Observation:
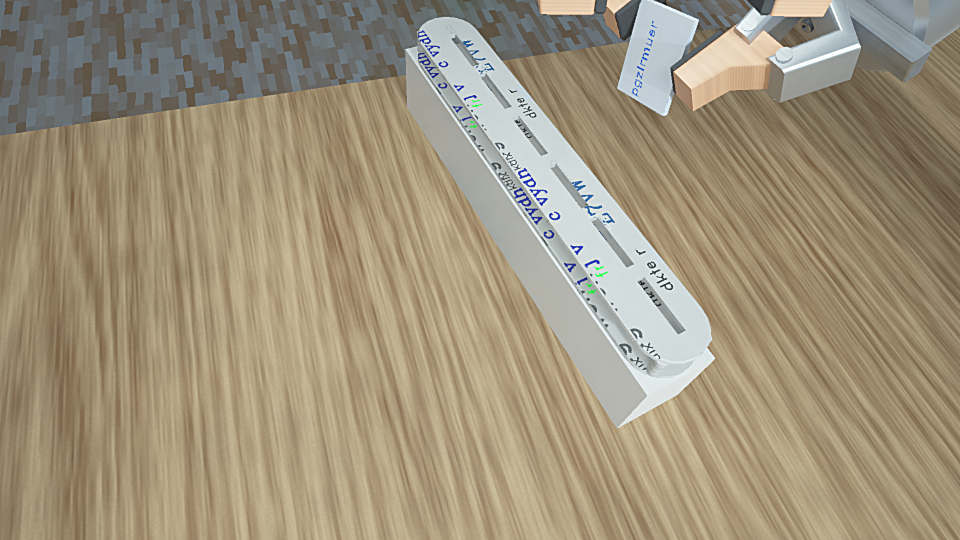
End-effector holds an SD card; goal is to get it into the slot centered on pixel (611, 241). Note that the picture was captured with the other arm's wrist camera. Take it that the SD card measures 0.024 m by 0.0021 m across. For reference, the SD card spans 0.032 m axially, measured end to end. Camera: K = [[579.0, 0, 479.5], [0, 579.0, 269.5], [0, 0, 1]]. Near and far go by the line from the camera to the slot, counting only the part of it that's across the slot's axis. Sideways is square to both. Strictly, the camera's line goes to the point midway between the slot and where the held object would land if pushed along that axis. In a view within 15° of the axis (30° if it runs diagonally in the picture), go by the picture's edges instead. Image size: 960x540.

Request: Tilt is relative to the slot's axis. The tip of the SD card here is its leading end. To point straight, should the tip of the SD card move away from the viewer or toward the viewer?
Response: away

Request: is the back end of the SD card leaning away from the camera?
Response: yes

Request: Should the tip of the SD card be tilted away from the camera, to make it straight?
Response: Yes

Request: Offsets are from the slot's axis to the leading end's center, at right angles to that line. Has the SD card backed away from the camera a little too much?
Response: Yes

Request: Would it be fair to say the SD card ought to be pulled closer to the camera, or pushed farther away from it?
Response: pulled

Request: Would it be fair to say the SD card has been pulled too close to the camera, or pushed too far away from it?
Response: pushed

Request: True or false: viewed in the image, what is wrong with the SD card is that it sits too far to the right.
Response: False

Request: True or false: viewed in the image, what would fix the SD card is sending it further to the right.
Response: True

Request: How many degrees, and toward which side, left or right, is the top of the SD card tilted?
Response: 6 degrees, left

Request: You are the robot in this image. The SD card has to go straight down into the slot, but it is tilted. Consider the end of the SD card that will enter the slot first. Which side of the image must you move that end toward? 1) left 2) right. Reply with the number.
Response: 1
